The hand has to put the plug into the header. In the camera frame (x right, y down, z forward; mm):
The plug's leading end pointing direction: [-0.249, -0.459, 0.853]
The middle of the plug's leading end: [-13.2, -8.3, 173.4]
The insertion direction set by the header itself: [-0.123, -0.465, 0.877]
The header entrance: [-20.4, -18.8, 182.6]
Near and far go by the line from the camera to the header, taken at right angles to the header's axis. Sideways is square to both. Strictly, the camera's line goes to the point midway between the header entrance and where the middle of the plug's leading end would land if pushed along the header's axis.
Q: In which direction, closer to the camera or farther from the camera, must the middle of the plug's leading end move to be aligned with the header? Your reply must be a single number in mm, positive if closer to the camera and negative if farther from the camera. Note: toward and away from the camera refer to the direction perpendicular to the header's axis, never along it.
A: 5.3
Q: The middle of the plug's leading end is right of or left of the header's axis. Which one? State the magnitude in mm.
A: 5.3 mm right
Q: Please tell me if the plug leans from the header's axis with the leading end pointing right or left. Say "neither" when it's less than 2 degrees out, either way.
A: Left
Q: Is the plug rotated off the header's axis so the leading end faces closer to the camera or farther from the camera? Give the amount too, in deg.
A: 1 degree closer
